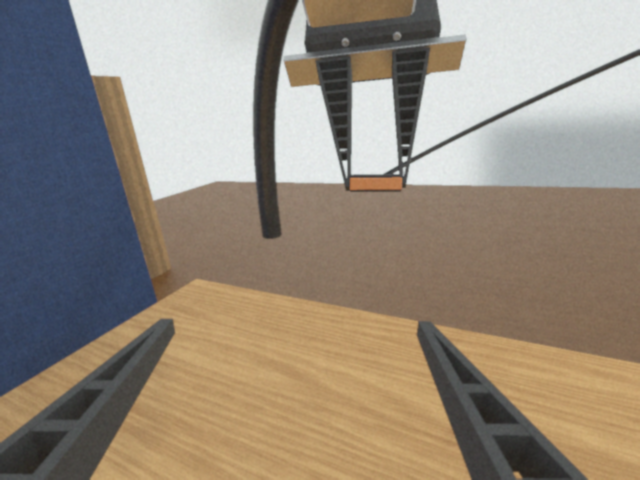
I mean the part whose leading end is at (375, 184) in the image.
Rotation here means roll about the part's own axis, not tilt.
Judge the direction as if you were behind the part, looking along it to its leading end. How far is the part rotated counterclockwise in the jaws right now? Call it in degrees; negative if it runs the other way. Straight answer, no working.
3

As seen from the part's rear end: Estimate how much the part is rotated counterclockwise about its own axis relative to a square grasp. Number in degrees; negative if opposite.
3

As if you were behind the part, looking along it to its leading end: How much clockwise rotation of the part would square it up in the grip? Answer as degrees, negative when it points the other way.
3
